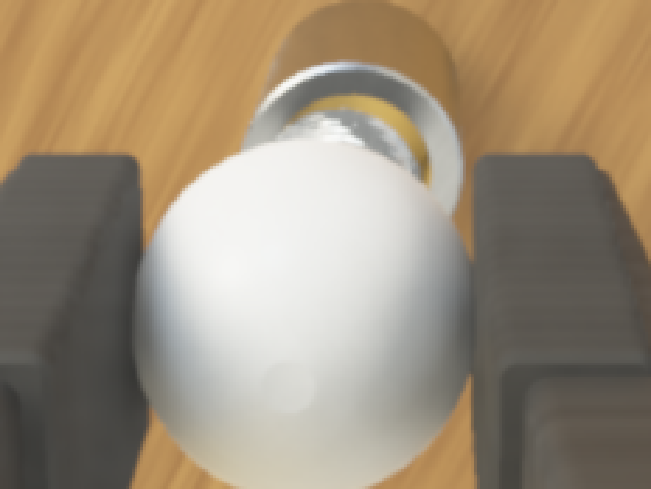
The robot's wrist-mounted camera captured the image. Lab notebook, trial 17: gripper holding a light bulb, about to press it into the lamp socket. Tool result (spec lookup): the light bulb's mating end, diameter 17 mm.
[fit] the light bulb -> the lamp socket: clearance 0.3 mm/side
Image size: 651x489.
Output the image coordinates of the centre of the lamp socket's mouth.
[350, 173]

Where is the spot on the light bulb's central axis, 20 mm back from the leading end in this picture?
[322, 251]

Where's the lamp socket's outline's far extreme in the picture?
[338, 249]

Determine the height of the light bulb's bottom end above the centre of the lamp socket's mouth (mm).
10.3

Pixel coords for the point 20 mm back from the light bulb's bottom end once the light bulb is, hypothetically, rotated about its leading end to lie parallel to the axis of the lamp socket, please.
[326, 263]

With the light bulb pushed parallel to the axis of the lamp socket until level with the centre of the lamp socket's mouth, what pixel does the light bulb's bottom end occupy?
[345, 152]

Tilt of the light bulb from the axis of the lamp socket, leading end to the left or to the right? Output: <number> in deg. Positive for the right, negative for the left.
1

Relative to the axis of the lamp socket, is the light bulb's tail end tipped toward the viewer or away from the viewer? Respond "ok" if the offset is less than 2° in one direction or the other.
toward

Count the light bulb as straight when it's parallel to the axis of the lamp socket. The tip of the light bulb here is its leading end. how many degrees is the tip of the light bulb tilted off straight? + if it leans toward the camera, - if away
-3°

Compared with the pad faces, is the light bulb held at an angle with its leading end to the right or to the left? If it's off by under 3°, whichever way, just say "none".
none

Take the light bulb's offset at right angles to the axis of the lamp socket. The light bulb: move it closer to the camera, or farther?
Farther
